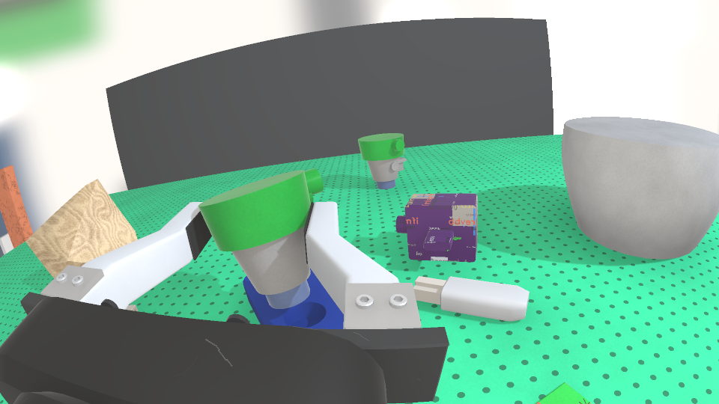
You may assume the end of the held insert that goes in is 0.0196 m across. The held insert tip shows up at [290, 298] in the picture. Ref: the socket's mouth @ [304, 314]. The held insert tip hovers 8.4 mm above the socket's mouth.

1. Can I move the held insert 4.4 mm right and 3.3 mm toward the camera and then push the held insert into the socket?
No. Tilt the held insert's tail end 6 deg right and 8 deg toward the camera, pivoting on its leading end. Then make that move, and push it straight in.
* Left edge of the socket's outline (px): [283, 319]
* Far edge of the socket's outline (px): [301, 303]
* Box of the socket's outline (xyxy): [283, 302, 326, 328]
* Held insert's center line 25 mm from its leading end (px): [271, 247]
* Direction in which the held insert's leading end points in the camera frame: [0.26, 0.94, 0.22]
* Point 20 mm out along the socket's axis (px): [295, 277]
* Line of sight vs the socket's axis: 55 deg
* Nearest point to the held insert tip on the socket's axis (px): [300, 299]
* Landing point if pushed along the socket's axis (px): [294, 312]
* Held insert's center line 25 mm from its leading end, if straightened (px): [277, 248]
